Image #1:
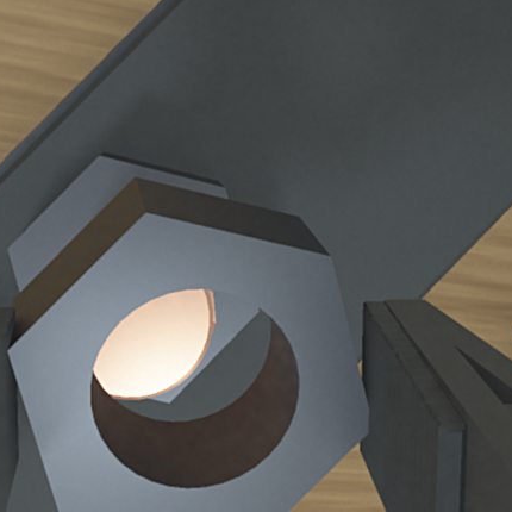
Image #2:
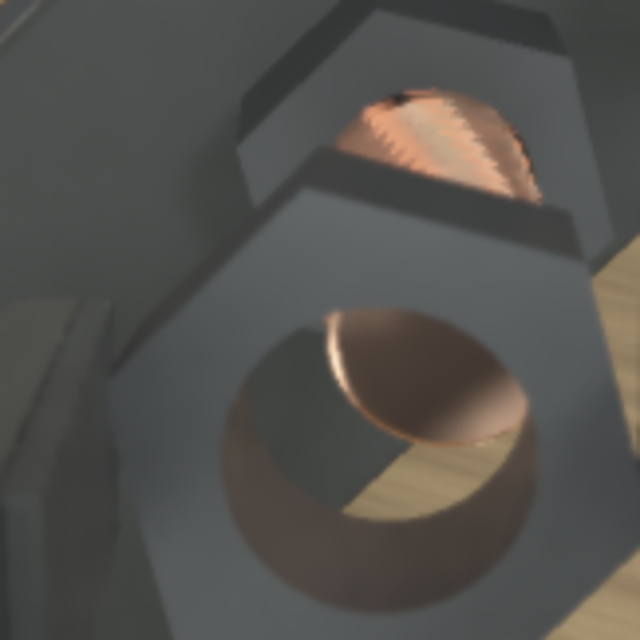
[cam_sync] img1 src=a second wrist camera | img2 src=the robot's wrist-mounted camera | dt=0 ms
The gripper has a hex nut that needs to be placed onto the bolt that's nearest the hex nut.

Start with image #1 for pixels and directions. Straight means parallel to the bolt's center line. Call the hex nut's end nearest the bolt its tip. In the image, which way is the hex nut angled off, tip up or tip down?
Tip up

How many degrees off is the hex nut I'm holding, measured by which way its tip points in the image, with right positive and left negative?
-4°

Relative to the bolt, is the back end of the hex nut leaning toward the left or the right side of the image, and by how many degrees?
Toward the right side, 4 degrees

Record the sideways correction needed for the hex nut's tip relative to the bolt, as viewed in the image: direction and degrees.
Right, 4°

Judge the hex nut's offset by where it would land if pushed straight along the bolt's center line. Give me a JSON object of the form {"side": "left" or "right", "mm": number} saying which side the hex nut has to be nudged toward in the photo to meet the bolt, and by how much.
{"side": "left", "mm": 4.3}

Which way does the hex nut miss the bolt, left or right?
right

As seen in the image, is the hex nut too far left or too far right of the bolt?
Too far right
